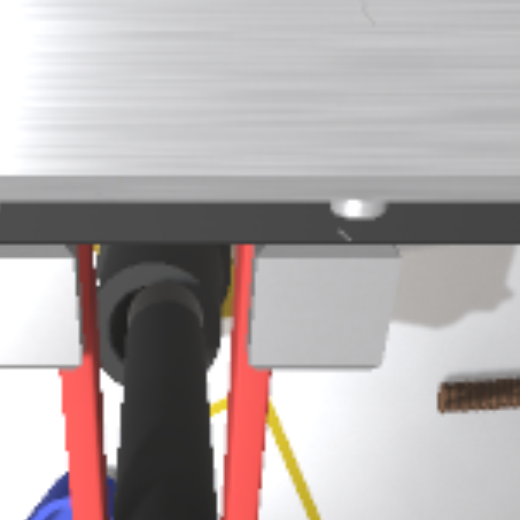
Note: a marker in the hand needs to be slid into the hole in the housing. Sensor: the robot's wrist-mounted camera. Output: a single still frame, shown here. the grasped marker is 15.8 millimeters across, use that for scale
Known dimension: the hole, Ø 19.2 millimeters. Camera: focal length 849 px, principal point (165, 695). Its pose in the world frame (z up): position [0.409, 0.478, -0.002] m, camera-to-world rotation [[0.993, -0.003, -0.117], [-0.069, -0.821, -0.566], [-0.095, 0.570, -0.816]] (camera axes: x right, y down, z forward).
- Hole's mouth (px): (154, 333)
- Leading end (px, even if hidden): (165, 318)
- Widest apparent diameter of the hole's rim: 90 px
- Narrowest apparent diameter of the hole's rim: 87 px
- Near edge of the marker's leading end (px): (169, 285)
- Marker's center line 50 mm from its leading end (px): (165, 436)
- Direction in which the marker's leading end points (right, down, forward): [0.00, -0.71, 0.70]
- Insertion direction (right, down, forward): [0.05, -0.73, 0.68]
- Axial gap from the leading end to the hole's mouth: 1 mm
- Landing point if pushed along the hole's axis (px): (165, 317)
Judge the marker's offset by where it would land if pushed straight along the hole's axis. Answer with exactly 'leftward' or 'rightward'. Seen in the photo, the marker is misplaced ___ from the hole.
rightward
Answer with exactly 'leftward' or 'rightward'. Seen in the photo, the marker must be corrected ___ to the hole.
leftward
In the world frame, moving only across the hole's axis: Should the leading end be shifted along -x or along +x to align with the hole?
-x
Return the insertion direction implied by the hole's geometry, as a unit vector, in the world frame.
[-0.02, 0.21, -0.98]
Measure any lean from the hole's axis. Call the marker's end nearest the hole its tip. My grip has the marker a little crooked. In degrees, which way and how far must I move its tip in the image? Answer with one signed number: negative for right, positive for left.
-3°
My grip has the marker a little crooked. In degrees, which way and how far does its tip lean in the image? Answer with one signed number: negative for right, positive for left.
3°
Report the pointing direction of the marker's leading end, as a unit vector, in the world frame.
[-0.08, 0.19, -0.98]
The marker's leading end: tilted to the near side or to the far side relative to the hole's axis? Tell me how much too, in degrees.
Far side, 2 degrees
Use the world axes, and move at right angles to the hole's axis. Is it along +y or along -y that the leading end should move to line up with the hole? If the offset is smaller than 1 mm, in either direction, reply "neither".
-y
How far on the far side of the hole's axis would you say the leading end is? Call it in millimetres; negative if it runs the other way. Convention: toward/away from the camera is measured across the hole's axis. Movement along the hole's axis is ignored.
-4
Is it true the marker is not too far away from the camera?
Yes
